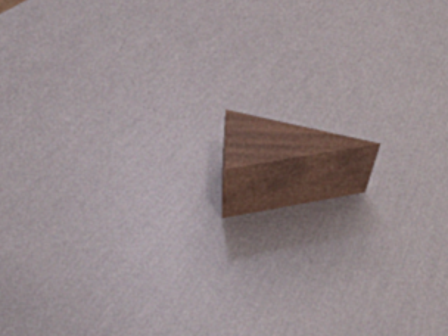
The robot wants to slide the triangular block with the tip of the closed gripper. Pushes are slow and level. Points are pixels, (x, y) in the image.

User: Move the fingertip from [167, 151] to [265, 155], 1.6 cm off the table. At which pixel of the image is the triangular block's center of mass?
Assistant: [273, 164]

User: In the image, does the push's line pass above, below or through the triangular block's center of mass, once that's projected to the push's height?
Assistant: Through it

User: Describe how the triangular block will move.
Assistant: It slides along with almost no turn.
